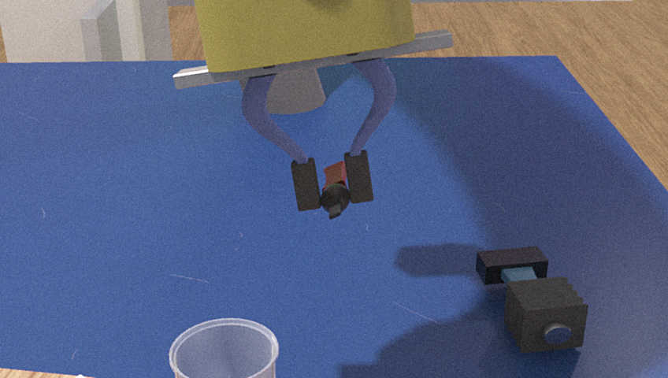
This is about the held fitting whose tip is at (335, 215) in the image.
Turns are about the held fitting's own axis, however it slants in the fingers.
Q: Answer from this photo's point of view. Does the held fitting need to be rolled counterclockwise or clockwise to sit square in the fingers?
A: clockwise
